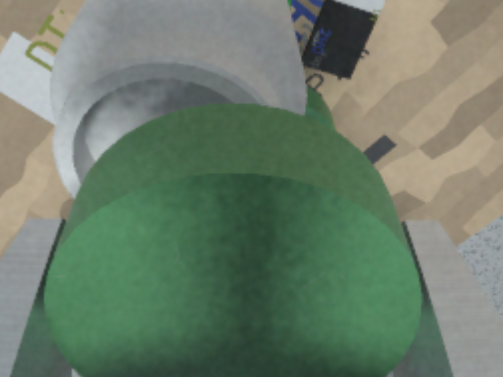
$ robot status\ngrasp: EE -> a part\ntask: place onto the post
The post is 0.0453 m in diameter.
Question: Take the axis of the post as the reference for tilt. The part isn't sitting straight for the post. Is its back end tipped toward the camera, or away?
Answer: Toward
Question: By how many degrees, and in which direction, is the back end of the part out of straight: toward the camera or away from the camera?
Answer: 5°, toward the camera
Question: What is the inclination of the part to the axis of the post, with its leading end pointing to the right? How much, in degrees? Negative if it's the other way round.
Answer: +1
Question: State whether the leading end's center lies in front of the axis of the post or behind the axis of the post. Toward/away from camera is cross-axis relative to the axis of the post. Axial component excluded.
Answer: in front
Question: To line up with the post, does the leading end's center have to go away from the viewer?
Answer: yes
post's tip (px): (167, 164)
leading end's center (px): (233, 250)
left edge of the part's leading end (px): (71, 238)
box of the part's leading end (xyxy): [71, 102, 394, 353]
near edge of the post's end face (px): (170, 62)
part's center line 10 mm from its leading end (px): (233, 296)
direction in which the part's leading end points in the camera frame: [0.01, -0.61, 0.79]
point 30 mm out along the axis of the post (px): (151, 284)
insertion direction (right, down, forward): [0.01, -0.68, 0.74]
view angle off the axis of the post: 38°
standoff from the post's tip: 24.1 mm
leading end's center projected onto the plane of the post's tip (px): (233, 158)
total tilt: 5°
